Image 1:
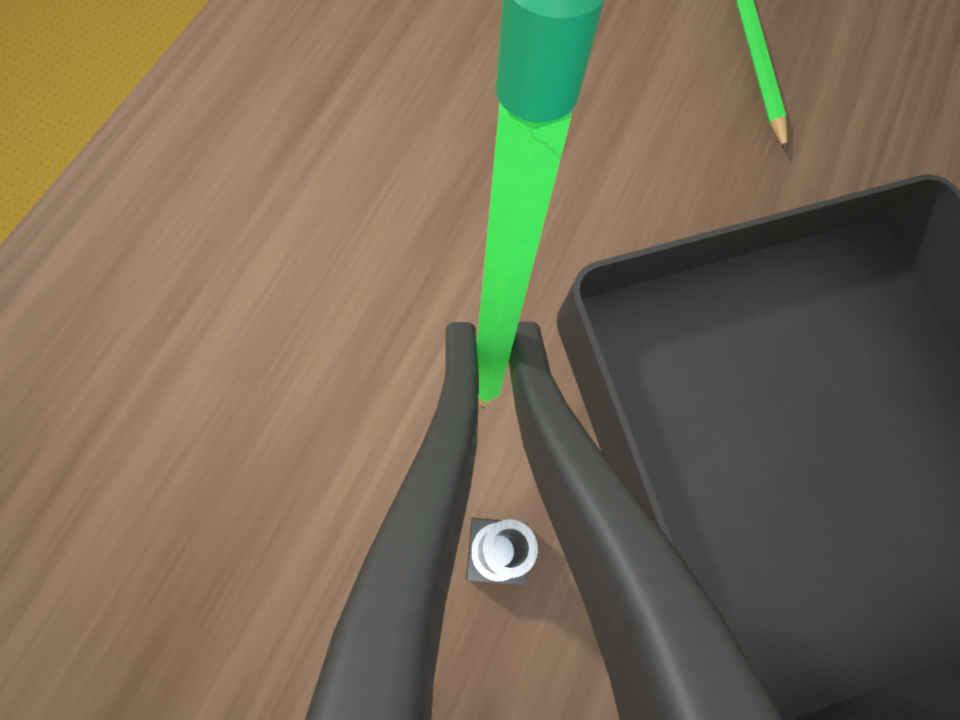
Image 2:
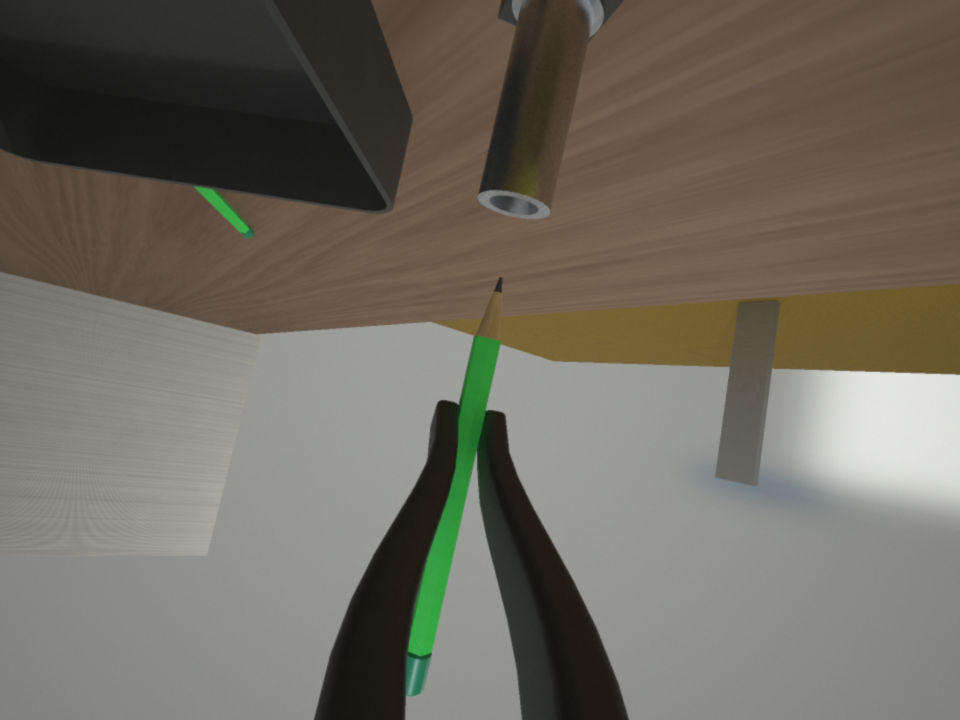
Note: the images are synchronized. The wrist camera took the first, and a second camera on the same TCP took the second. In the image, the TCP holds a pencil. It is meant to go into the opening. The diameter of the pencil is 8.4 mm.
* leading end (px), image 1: (483,407)
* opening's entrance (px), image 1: (510,547)
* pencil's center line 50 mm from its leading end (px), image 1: (494,339)
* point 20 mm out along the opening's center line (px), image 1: (518,545)
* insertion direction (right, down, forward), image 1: [-0.05, 0.37, 0.93]
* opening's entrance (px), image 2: (513,205)
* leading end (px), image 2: (501,277)
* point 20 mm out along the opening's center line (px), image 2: (493,297)
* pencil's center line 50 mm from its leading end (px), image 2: (463,445)
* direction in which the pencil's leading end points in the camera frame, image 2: [0.22, -0.98, 0.01]
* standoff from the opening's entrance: 8 mm
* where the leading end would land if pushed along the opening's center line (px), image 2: (507,249)
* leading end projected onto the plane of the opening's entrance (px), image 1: (481,414)
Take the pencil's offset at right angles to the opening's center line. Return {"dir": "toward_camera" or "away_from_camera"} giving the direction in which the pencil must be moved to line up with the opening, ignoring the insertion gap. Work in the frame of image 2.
{"dir": "toward_camera"}
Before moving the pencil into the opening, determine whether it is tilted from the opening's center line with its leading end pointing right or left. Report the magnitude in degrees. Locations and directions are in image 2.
0°
